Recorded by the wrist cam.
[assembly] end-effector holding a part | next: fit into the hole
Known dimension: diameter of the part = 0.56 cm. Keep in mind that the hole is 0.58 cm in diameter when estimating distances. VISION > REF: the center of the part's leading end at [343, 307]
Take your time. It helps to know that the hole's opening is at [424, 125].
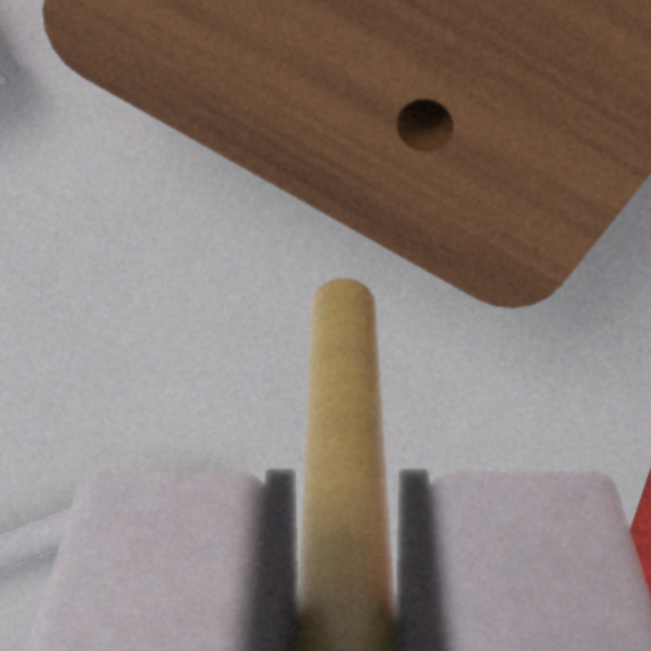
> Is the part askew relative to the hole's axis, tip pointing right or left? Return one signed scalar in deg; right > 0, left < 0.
-7
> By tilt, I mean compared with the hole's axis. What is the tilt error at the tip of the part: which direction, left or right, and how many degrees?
Left, 7°
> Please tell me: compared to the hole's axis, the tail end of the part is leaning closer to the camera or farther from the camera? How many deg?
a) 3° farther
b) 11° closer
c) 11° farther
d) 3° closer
b
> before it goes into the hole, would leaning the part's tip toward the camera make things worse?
no
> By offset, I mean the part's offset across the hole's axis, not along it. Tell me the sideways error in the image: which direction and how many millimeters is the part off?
Left, 2.9 mm
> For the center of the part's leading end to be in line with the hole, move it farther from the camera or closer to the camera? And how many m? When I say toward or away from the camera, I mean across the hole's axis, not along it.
0.0054 m closer
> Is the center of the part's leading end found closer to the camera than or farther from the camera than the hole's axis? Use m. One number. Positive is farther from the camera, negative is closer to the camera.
0.0054
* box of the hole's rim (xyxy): [396, 98, 453, 151]
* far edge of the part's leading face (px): [336, 336]
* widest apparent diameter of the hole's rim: 57 px
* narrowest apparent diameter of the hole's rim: 53 px
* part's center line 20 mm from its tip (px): [344, 414]
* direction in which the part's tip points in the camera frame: [-0.01, -0.46, 0.89]
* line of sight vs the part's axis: 23°
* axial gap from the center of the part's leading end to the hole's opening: 0.0279 m
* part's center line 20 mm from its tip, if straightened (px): [302, 448]
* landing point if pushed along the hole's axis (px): [385, 164]
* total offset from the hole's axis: 0.0061 m
